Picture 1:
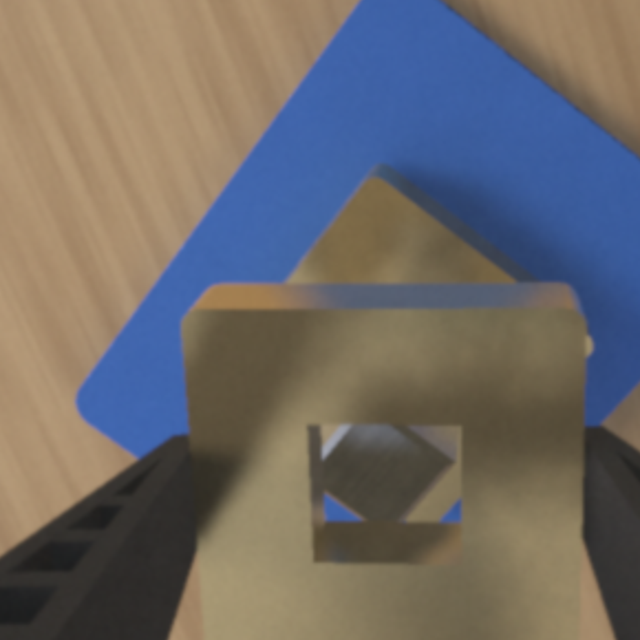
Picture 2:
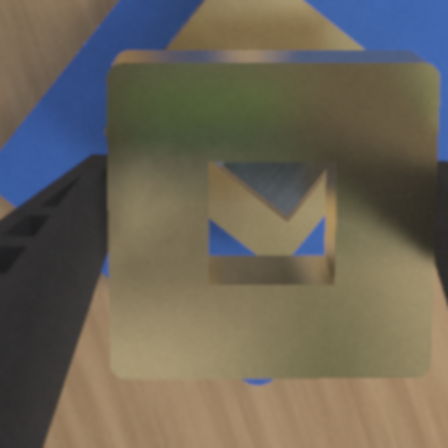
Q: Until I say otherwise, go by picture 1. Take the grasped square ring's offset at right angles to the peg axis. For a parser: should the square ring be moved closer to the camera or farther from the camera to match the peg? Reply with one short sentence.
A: It should be moved farther from the camera.
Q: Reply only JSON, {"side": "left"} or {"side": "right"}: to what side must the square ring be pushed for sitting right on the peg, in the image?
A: {"side": "left"}
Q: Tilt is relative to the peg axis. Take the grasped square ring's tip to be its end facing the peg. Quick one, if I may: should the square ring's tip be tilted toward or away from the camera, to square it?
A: Toward
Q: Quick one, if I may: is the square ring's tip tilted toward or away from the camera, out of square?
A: Away
